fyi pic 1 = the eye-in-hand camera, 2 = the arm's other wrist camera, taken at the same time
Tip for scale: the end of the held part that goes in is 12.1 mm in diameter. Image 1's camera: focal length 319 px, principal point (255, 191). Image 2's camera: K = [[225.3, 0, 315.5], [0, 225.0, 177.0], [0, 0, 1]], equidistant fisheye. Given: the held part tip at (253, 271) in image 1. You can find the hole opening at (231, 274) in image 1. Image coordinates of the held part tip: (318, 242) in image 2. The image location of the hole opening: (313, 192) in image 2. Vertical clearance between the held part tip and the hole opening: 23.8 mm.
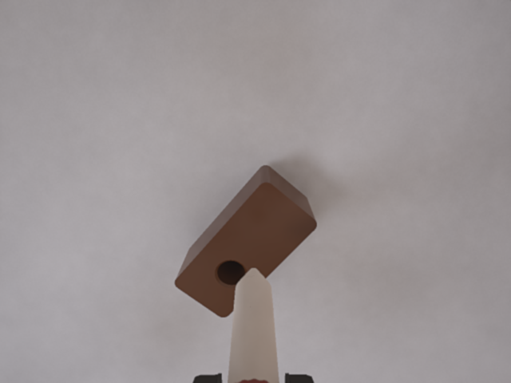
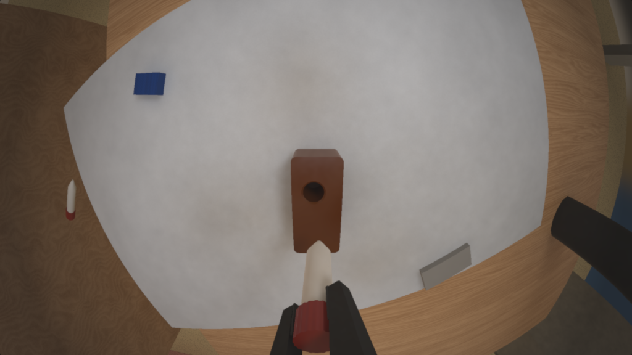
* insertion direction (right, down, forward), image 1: [0.02, -0.32, 0.95]
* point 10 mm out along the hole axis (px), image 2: (313, 199)
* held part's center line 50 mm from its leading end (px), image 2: (317, 315)
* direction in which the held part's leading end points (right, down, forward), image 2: [0.02, -0.27, 0.96]
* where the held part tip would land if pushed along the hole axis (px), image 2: (317, 222)
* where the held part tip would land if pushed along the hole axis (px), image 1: (255, 240)
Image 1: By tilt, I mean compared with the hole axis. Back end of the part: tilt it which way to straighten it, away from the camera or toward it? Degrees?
Toward the camera, 2°
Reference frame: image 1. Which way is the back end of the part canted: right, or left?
It's canted right.
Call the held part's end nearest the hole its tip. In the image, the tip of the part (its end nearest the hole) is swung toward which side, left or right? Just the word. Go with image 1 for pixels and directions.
left
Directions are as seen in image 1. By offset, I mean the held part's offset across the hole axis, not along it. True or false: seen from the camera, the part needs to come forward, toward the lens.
False
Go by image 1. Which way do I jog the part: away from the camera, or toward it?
away
